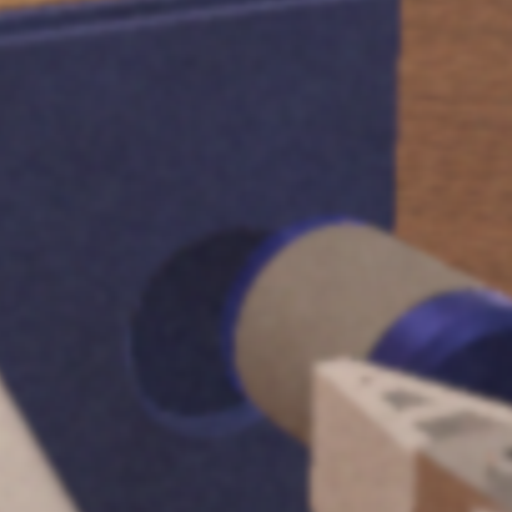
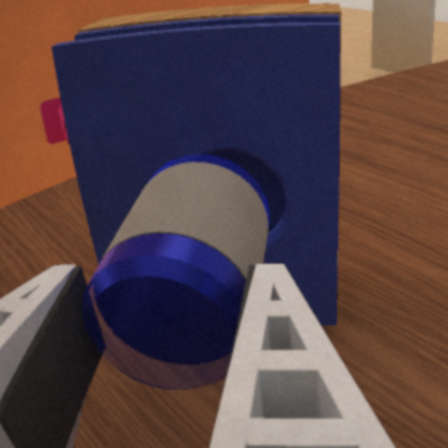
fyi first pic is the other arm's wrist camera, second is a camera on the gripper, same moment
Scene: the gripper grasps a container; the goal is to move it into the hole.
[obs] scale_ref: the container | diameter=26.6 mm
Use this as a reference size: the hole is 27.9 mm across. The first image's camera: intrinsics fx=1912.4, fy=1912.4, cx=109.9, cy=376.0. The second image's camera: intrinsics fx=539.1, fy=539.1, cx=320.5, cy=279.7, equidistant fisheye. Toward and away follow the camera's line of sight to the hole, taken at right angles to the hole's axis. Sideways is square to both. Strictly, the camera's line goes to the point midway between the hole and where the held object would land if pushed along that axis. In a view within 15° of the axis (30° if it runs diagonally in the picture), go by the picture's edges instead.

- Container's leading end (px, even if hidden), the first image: (306, 313)
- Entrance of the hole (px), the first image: (225, 333)
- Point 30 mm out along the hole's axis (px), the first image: (339, 411)
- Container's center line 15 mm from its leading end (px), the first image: (370, 352)
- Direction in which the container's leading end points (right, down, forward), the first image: [-0.42, -0.34, 0.84]
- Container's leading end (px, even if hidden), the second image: (206, 210)
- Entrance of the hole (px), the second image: (230, 204)
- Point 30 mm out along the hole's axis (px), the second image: (210, 273)
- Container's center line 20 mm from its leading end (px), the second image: (186, 264)
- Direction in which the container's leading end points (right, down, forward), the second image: [0.00, -0.59, 0.81]
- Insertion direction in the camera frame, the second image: [0.00, -0.59, 0.81]
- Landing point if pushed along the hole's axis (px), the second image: (223, 165)
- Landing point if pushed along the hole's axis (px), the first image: (220, 259)
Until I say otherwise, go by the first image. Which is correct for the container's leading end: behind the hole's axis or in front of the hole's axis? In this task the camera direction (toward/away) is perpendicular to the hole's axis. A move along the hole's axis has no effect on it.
In front
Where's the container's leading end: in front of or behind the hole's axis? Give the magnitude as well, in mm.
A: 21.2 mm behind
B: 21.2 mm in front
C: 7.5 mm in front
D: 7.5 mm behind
C
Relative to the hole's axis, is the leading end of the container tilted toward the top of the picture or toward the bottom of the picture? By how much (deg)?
0°
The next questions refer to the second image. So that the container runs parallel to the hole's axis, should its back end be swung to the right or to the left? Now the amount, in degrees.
0°
